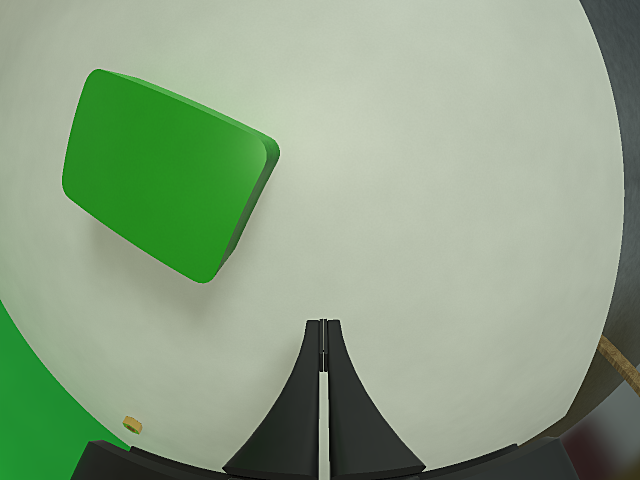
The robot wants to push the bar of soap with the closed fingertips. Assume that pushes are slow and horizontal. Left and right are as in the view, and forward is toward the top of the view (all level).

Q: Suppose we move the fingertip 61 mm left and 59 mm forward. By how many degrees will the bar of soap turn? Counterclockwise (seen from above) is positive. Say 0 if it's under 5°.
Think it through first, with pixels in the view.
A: The push goes from (323, 328) to (162, 194).
In the view, it goes mostly left.
The center of mass is at (154, 165).
The push's line passes below the center of mass.
Pushing left, below the center of mass, turns it clockwise.
Answer: -12
